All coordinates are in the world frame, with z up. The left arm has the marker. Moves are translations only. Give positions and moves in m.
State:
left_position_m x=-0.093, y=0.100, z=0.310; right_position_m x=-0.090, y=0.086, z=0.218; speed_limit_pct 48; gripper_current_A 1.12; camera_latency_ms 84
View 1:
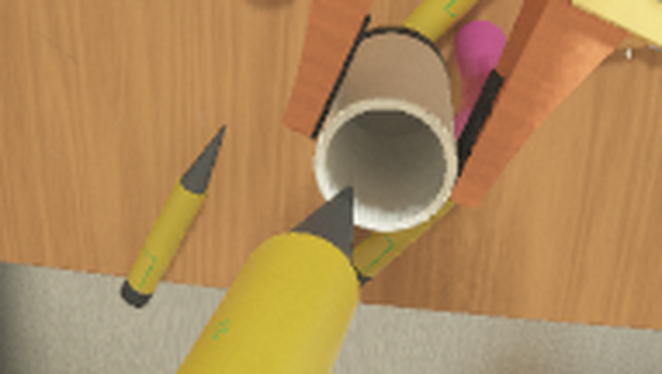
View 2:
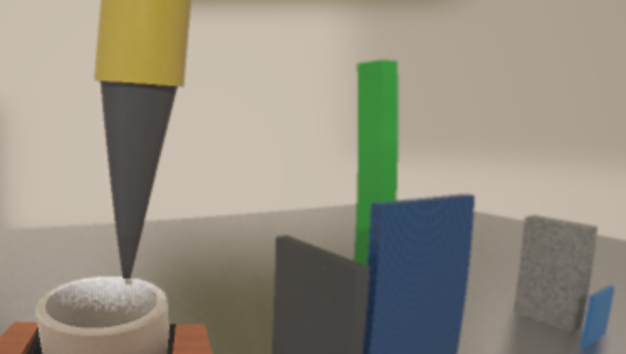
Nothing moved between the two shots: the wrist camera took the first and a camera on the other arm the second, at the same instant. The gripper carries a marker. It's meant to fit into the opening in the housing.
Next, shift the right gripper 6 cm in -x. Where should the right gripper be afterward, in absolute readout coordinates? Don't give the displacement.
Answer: x=-0.150, y=0.086, z=0.218
